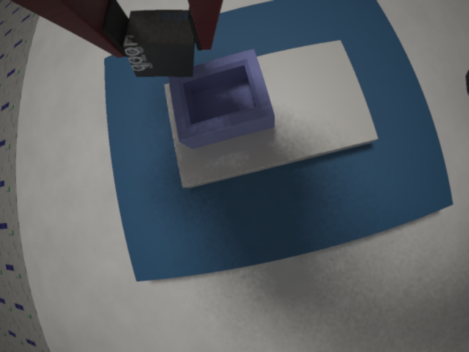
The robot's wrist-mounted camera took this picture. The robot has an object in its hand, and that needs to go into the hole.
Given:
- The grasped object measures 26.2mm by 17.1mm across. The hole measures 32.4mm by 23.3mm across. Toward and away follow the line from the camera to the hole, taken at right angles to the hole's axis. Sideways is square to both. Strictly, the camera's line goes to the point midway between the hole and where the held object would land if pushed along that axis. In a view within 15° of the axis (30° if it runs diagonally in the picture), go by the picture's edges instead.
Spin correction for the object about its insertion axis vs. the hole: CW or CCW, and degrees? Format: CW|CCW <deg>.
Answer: CCW 13
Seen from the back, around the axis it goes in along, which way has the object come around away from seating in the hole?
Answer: Clockwise
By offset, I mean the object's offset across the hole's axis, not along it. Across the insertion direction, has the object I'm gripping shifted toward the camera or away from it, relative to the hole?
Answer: It has shifted away from the camera.
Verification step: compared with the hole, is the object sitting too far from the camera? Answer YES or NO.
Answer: YES
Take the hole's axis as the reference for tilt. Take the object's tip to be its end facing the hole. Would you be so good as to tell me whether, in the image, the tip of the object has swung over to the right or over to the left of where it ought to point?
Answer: It has swung 15° over to the left.
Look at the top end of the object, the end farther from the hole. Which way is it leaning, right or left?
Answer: Right
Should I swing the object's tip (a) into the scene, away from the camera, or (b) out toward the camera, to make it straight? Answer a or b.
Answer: b
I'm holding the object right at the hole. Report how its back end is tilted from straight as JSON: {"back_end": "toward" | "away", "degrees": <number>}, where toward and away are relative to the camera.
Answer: {"back_end": "toward", "degrees": 12}
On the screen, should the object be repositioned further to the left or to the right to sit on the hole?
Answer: It should be repositioned further to the right.
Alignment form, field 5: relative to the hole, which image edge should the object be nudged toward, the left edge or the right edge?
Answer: Right edge
